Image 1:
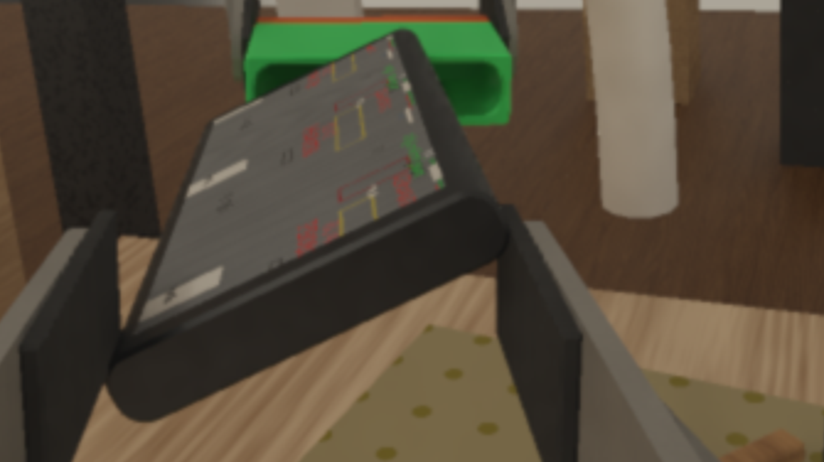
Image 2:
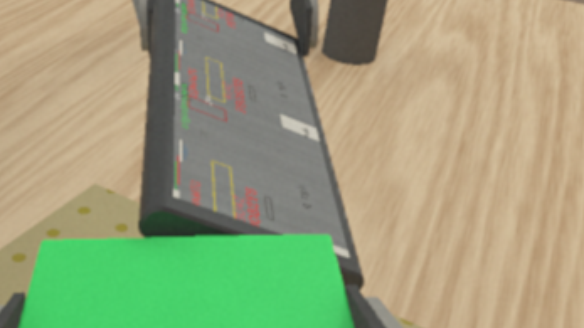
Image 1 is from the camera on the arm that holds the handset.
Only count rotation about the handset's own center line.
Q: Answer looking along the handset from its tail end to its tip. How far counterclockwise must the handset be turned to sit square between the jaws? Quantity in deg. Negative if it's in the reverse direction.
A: -26
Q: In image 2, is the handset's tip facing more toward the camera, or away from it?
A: toward
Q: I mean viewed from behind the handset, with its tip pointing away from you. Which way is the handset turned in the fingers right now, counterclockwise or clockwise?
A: counterclockwise
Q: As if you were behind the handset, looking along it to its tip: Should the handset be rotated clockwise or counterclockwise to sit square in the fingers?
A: clockwise
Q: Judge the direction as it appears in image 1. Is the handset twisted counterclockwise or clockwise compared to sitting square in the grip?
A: counterclockwise
